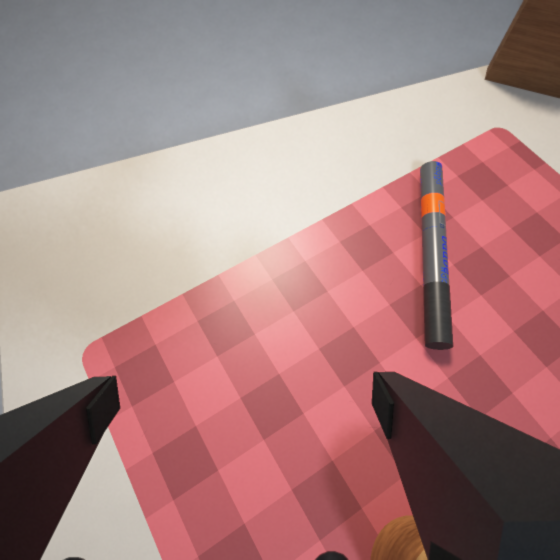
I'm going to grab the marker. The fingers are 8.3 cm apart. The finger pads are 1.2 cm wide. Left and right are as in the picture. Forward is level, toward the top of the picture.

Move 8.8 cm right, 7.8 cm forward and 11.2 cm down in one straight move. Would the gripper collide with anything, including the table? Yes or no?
Yes

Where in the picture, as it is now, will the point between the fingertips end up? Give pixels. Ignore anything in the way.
(392, 299)
